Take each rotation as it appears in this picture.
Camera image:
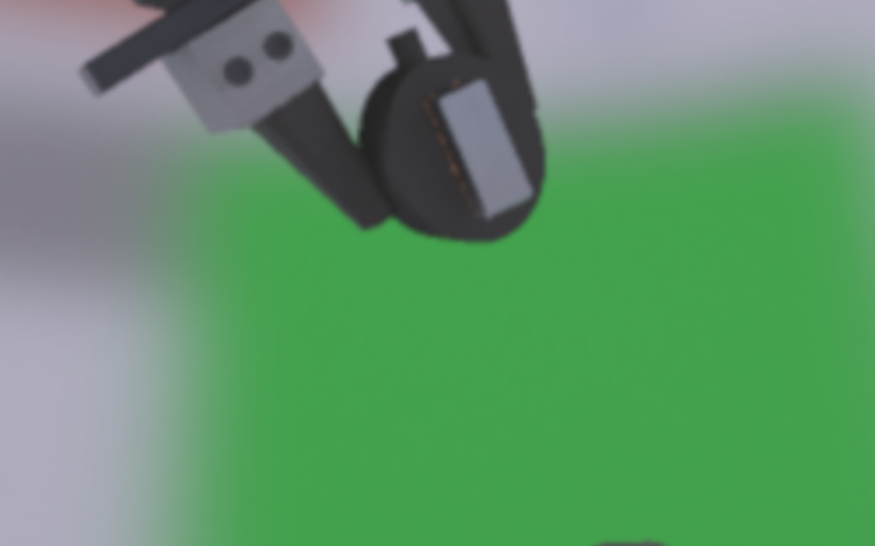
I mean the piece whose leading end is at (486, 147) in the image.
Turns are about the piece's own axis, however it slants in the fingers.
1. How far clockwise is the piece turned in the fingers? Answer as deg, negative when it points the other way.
9.0
